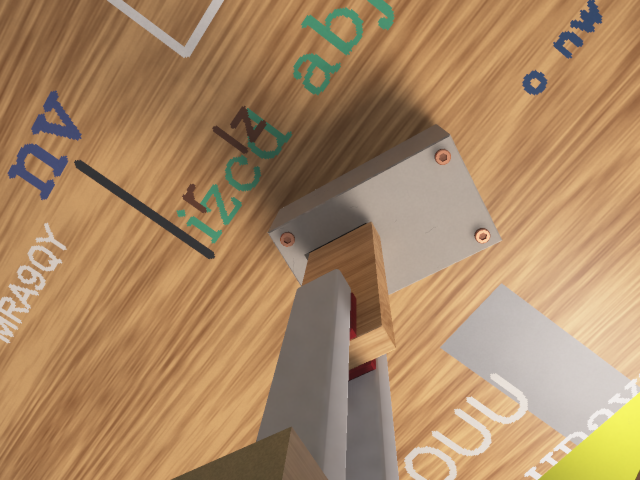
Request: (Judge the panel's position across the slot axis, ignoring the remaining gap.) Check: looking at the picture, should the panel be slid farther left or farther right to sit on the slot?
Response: Farther left

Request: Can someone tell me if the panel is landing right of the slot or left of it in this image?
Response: It's landing right of it.

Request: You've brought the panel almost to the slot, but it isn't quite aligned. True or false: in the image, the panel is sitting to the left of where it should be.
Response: False

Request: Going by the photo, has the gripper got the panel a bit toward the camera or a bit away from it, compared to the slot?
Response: A bit toward the camera, 1 mm.

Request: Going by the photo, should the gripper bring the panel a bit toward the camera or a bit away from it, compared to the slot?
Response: A bit away from the camera, 1 mm.

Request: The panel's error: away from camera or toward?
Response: Toward the camera.
